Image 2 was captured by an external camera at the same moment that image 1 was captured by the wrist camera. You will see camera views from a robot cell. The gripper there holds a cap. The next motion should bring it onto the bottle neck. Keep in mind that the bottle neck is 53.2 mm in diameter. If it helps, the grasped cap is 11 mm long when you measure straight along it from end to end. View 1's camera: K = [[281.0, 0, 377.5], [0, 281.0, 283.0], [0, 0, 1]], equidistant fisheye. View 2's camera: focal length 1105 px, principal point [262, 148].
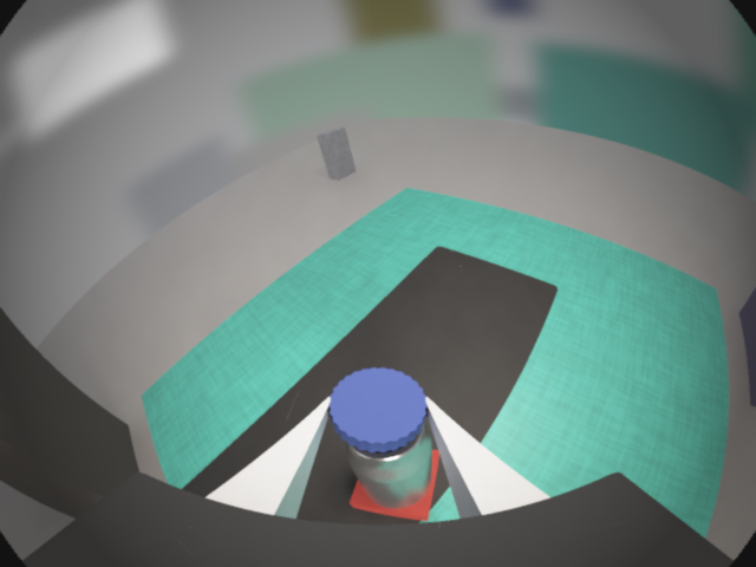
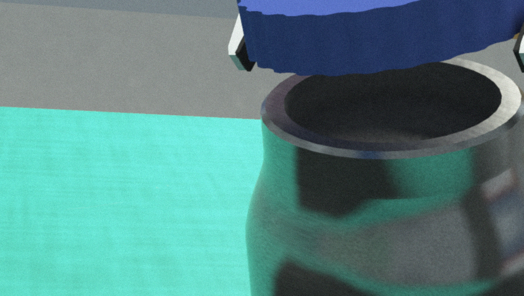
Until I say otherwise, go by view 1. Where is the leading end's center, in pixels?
[378, 412]

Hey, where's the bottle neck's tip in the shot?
[383, 425]

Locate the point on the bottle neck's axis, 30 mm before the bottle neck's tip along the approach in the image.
[377, 398]

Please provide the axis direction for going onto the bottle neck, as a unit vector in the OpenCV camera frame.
[0.14, 0.87, 0.47]

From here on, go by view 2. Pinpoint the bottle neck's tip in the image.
[391, 97]

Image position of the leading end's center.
[395, 25]

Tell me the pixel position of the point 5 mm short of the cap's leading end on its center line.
[391, 0]

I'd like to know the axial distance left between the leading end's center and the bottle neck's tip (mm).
16

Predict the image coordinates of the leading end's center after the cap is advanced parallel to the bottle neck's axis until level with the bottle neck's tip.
[397, 99]

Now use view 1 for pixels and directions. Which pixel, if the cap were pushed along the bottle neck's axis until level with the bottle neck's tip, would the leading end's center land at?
[381, 425]

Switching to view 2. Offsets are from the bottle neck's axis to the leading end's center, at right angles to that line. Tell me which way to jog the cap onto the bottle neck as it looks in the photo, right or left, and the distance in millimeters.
Left, 1 millimeter

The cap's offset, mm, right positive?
1 mm

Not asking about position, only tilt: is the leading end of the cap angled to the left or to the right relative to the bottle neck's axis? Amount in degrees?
7° right

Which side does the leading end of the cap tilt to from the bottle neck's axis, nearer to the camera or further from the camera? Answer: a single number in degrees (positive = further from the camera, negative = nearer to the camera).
-4

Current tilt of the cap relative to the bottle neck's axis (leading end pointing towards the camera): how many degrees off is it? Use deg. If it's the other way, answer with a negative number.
4
